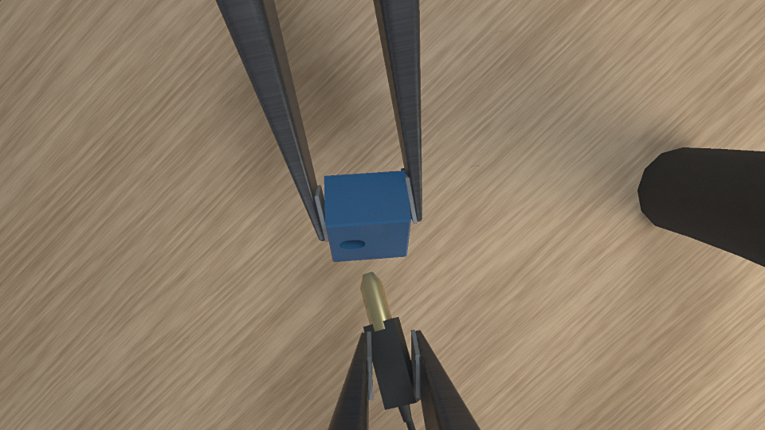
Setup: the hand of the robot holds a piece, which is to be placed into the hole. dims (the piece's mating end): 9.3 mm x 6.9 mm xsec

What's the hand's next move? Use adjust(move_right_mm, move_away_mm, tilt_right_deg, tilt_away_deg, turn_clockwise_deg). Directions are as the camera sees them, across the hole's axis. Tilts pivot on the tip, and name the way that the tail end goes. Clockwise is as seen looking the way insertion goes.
adjust(-5.3, -12.7, -11, -16, 26)
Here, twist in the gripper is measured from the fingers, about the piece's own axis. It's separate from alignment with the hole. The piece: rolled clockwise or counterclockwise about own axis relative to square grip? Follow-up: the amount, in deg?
Counterclockwise, 24°
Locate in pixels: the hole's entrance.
x=352, y=244
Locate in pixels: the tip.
x=367, y=273
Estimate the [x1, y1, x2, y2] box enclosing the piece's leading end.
[362, 271, 373, 275]
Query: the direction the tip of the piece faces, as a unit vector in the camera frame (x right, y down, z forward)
[-0.27, -0.93, 0.23]
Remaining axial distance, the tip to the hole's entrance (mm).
6.9 mm
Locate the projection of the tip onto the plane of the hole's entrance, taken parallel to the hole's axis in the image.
x=366, y=257
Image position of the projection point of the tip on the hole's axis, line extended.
x=353, y=261
